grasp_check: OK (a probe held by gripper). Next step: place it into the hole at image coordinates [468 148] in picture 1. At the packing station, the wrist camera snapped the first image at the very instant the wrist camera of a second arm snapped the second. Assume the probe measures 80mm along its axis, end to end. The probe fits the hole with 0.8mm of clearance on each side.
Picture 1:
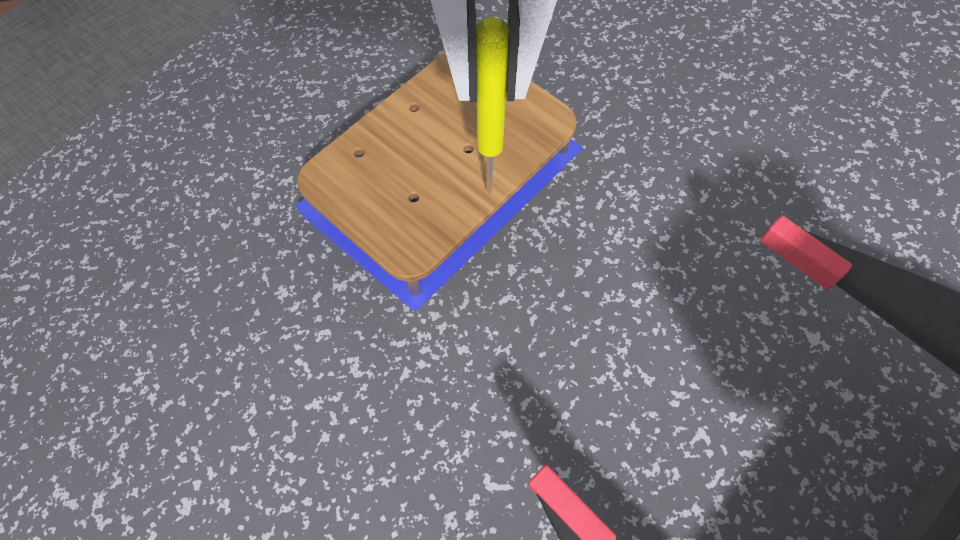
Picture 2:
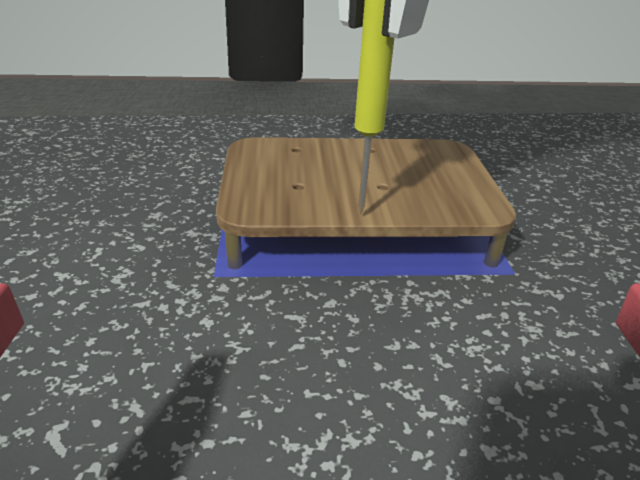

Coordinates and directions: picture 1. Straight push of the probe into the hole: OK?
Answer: Not yet. Shift the probe 7.7 mm left and 21.9 mm away from the camera. Then slide it straight in.

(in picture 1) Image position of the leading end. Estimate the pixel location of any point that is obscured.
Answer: [489, 194]

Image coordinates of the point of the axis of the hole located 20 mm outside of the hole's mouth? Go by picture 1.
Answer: [467, 114]

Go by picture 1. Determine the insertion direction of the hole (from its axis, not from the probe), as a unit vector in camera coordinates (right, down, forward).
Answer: [0.00, 0.42, 0.91]

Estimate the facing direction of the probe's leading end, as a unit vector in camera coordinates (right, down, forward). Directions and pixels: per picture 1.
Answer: [0.00, 0.42, 0.91]

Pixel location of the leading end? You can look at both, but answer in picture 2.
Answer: [360, 214]

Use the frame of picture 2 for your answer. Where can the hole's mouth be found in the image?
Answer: [383, 186]

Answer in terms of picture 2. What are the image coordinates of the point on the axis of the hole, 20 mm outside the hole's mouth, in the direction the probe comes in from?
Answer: [389, 133]

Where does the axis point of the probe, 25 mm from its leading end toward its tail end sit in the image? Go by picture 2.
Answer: [367, 141]

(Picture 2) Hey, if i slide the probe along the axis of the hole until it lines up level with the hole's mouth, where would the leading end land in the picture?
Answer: [360, 217]

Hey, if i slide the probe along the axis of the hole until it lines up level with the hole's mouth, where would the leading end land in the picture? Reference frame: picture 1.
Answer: [489, 196]
